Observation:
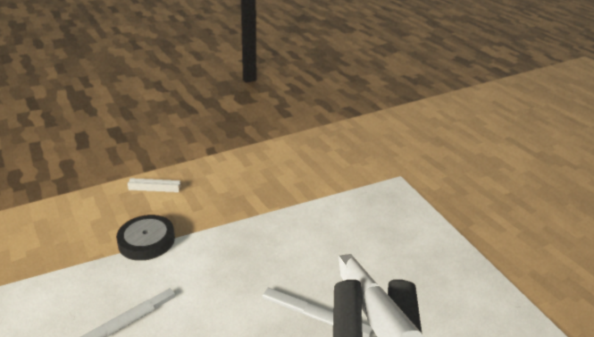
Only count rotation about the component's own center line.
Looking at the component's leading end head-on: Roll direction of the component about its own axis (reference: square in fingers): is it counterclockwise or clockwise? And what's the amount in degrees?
Clockwise, 6°
